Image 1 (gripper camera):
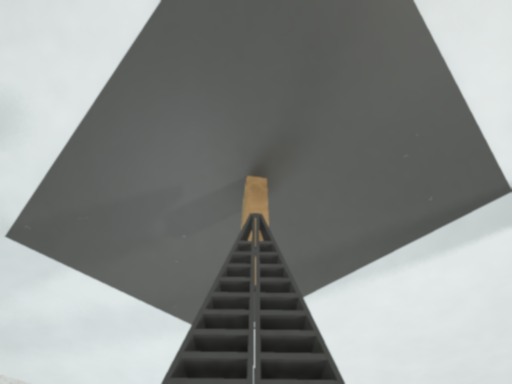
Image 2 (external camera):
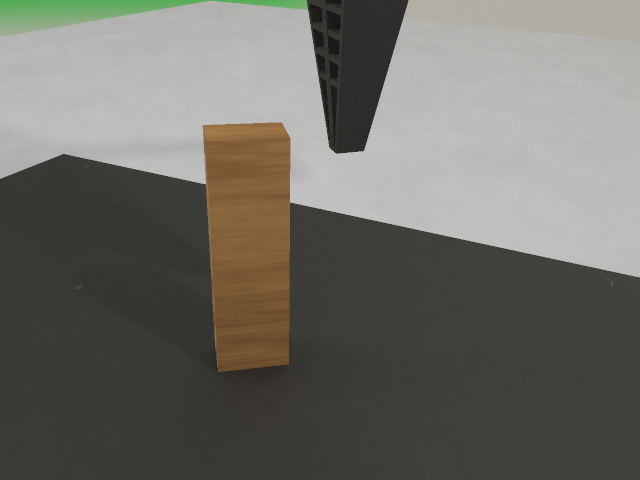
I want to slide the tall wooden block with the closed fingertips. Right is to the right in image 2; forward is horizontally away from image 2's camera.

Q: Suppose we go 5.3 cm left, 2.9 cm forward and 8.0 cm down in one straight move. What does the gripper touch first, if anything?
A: The tall wooden block
